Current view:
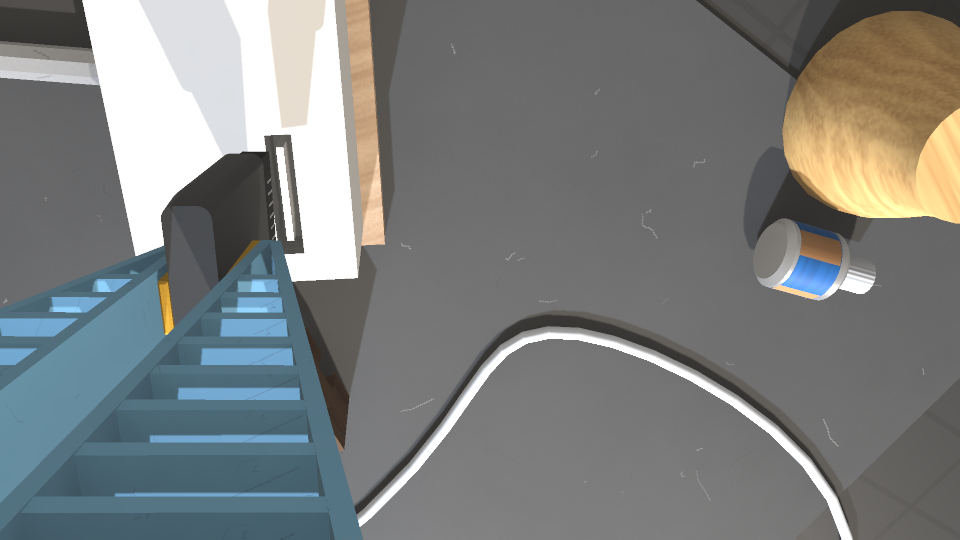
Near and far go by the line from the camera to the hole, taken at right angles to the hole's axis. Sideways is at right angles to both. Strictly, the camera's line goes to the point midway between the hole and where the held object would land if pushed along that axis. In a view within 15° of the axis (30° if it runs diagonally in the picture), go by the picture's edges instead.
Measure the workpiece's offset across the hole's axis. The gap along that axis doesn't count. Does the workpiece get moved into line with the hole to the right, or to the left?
right
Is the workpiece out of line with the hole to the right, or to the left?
left
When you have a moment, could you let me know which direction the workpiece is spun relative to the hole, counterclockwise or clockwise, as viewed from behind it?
Clockwise
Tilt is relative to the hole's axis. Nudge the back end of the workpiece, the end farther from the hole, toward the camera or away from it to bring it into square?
Away from it
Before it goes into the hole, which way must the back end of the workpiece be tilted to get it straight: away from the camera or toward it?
The back end must be tilted 2° away from the camera.
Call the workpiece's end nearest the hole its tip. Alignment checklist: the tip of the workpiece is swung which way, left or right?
right
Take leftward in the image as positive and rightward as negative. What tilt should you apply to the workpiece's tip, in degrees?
6°
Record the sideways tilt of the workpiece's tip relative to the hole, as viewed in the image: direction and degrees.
Right, 6°
